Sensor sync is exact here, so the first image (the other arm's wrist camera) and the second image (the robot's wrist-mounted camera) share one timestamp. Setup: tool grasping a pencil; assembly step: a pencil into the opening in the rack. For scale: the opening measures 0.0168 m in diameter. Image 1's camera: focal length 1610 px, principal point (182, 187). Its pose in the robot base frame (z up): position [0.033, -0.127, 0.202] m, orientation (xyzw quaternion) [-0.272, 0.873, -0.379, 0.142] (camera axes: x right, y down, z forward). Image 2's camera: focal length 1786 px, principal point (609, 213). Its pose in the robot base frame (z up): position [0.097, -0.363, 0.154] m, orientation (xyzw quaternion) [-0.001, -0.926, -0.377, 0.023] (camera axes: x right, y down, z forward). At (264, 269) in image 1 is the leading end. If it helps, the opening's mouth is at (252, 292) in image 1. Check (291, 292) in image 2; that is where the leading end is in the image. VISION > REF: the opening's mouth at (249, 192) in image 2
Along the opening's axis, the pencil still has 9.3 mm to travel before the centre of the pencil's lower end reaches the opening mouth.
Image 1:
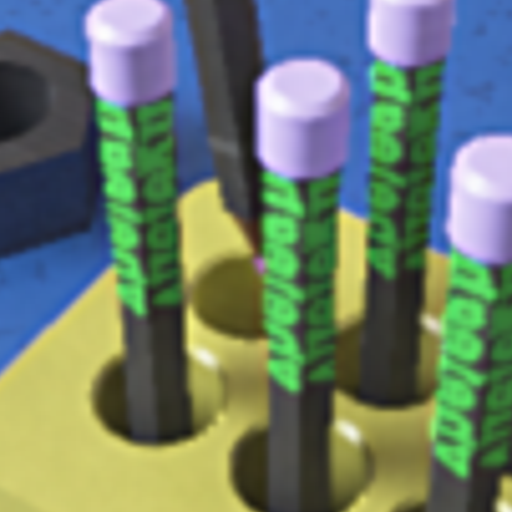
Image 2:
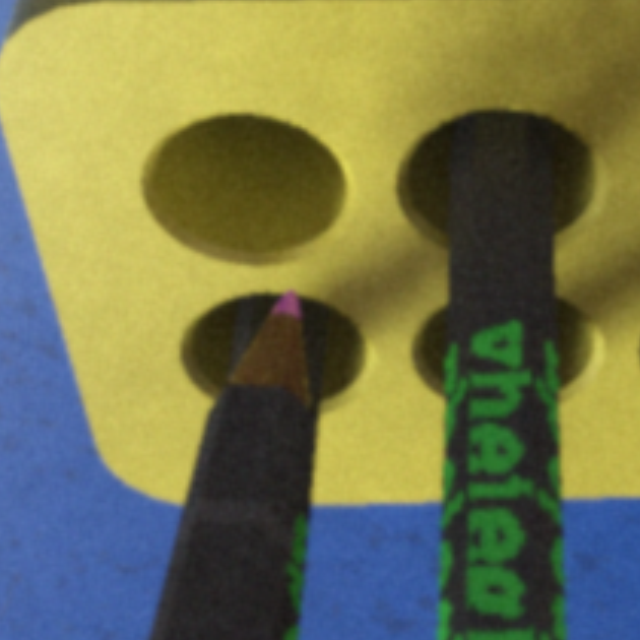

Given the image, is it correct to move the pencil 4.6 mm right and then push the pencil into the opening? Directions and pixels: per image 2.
Not yet. That move goes the wrong way. Swing the pencil's rear end 5 degrees right and 4 degrees toward the camera, pivoting on its leading end. Move the pencil 4.6 mm left. Then slide it straight in.
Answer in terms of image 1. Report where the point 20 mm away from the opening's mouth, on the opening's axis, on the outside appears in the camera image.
(250, 186)
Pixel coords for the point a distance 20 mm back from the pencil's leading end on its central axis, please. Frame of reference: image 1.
(246, 155)
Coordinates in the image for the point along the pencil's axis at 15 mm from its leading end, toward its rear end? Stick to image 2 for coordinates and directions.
(257, 437)
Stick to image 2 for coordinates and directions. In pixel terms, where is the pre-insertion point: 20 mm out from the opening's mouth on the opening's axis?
(224, 366)
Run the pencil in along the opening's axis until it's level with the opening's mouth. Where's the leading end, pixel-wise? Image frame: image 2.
(300, 215)
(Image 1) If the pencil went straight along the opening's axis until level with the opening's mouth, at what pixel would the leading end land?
(265, 317)
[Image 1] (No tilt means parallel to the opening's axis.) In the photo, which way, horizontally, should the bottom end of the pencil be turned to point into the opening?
Left
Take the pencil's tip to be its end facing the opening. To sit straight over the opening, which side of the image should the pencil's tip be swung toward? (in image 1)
Left
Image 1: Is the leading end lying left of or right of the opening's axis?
right
